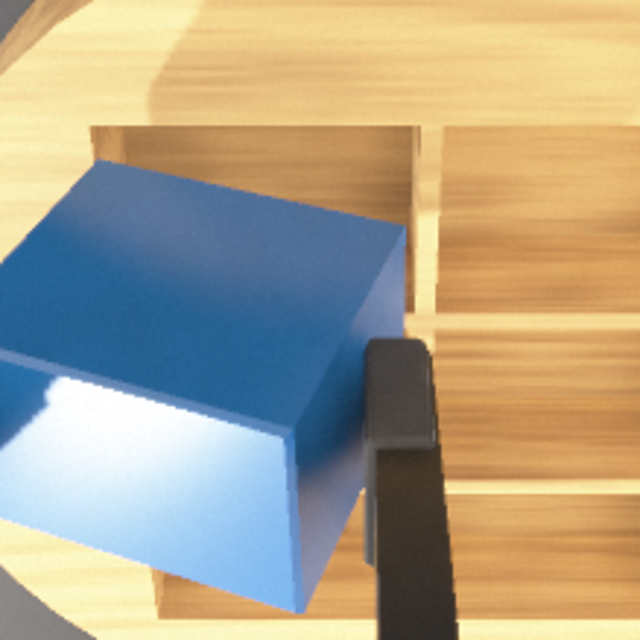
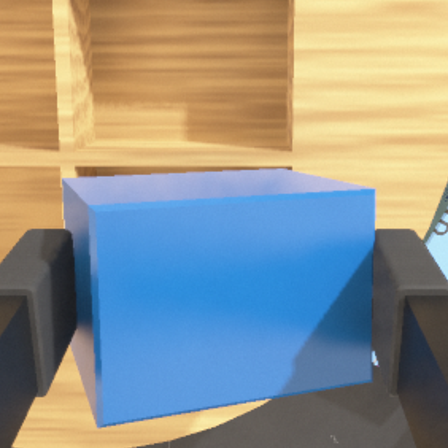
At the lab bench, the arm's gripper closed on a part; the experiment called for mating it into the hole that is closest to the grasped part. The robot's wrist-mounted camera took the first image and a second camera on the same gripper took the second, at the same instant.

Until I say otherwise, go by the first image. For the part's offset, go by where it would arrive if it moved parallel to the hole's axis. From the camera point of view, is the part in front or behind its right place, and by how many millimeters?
Behind, 1.3 mm
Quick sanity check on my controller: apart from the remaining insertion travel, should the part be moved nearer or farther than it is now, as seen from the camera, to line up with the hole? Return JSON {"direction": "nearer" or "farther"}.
{"direction": "nearer"}
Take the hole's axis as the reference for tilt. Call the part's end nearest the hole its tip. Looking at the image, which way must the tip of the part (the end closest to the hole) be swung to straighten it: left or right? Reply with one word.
left
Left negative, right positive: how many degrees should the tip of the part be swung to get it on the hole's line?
-20°
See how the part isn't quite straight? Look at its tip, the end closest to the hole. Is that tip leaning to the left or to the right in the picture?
Right
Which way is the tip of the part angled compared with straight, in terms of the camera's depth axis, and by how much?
Toward the camera, 6°
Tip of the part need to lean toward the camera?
No
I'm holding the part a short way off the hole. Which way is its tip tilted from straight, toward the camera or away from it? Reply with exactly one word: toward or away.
toward
